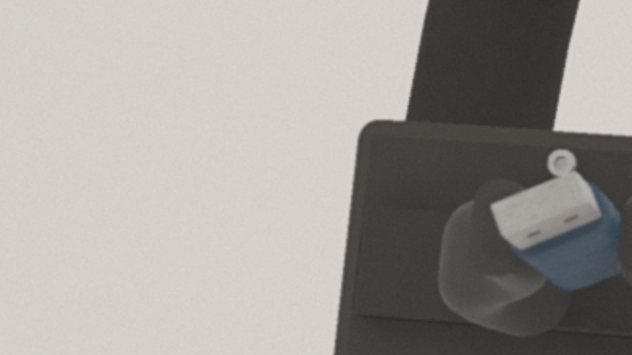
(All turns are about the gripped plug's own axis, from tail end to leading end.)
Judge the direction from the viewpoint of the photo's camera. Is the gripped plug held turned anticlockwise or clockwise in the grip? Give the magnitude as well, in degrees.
anticlockwise, 27 degrees
